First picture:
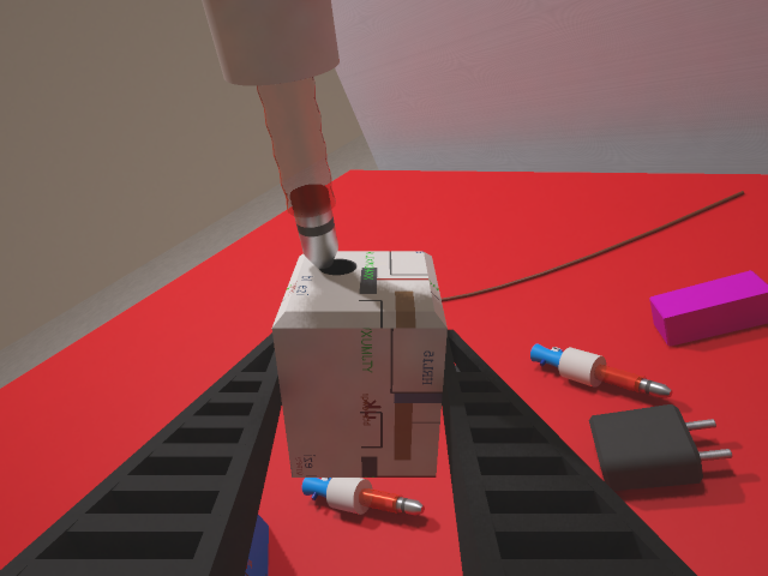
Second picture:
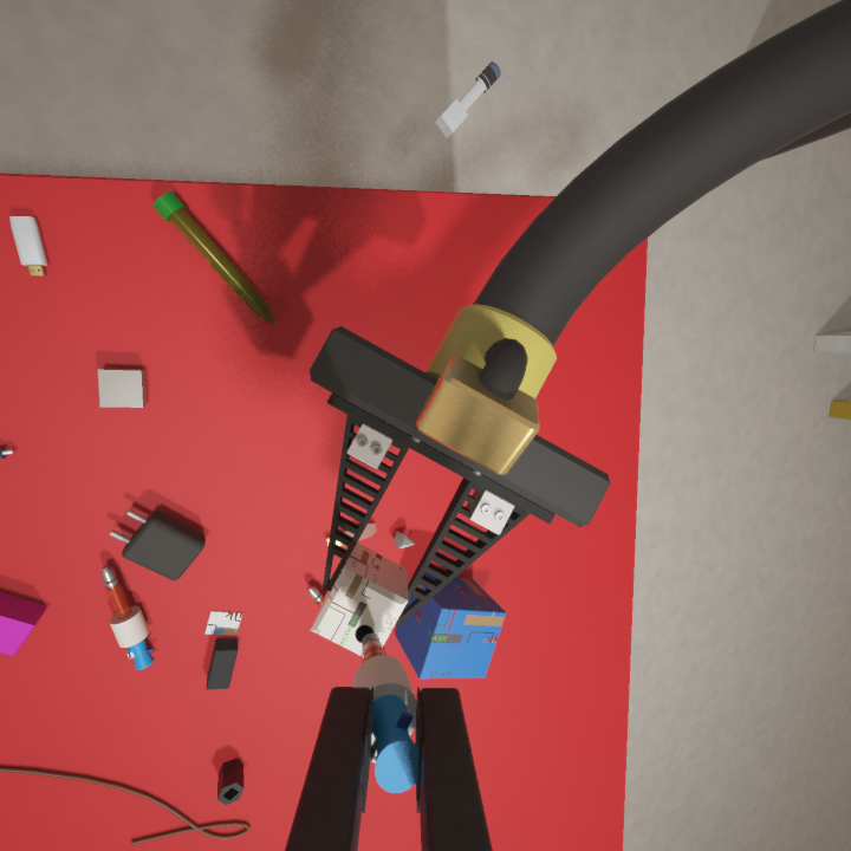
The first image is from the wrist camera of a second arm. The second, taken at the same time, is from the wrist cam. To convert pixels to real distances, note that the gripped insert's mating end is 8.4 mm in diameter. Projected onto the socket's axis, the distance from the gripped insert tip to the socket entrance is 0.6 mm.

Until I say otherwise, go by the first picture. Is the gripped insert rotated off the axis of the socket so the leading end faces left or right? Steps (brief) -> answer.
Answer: Leading end at (324, 263)
50 mm back along its center line: (274, 32)
If it were straight, that would be at (308, 26)
The difference has a component of 31.9 px left
At about 5.53 px/mm, that's 31.9 / 5.53 = 5.8 mm
Its tail end leans asin(5.8 / 50) = 7° that way, so its leading end points right
Answer: right
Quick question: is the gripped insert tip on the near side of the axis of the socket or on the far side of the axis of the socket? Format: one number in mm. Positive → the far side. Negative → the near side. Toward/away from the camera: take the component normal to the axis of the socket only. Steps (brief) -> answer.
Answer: The first picture: leading end at (324, 263), socket at (338, 266)
The second picture: leading end at (370, 639), socket at (364, 634)
Let g be the gap along the axis, d the offset away from the first picture's camera, and s the offset to the right in the first picture
s ≈ -3.3 mm
In the first picture it looks 0.9 mm out along the axis: 0.9 g + 0.43 d + 0.01 s = 0.9
In the second picture it looks 1.6 mm out along the axis: 0.46 g + 0.87 d - 0.17 s = 1.6
Solving: g = 0.6 mm, d = 0.9 mm
Answer: 0.9
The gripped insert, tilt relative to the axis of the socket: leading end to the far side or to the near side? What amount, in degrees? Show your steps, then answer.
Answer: If it were straight, the gripped insert would be seen about 65° from end-on
It's seen about 56° from end-on
Its tail end leans 65 - 56 = 9° to the near side, so its leading end points to the far side
Answer: 9 degrees to the far side
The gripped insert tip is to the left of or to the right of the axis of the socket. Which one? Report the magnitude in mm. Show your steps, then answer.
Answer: Leading end at (324, 263), socket at (338, 266)
Gap along the axis ≈ 0.6 mm
Pushed straight in, it lands at (324, 265)
Its miss has a component of 13.8 px left
Scale that way ≈ 4.17 px/mm
Offset = 13.8 / 4.17 = 3.3 mm
Answer: 3.3 mm left
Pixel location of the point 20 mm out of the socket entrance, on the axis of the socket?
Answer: (333, 184)
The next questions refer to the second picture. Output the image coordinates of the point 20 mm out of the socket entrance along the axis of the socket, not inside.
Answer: (360, 657)
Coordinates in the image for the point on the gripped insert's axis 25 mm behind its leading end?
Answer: (375, 661)
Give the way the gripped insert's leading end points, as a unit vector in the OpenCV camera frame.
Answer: [-0.21, 0.08, 0.97]
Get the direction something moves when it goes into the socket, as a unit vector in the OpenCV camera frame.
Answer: [-0.04, -0.03, 1.00]
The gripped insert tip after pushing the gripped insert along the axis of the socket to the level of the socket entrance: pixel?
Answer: (370, 638)
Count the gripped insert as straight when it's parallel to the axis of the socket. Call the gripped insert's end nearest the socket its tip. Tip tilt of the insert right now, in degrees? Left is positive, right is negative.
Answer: +8°
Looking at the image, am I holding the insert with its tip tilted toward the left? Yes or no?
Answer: Yes
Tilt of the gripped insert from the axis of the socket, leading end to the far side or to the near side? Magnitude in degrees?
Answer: 8 degrees to the far side
